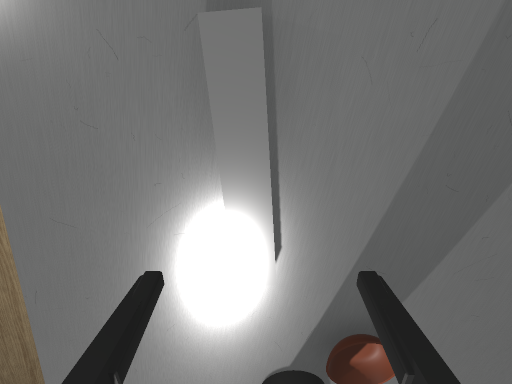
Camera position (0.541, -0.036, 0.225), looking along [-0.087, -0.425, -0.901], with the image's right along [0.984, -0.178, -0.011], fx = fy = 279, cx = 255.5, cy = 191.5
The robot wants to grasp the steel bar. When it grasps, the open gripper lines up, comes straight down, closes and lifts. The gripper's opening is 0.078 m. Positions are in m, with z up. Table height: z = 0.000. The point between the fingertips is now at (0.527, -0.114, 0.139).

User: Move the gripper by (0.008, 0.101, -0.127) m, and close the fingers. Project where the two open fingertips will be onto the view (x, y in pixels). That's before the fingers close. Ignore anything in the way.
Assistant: (186, 24) and (304, 23)

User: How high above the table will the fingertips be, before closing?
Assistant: 0.012 m

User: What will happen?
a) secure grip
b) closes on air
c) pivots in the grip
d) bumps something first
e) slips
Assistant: c
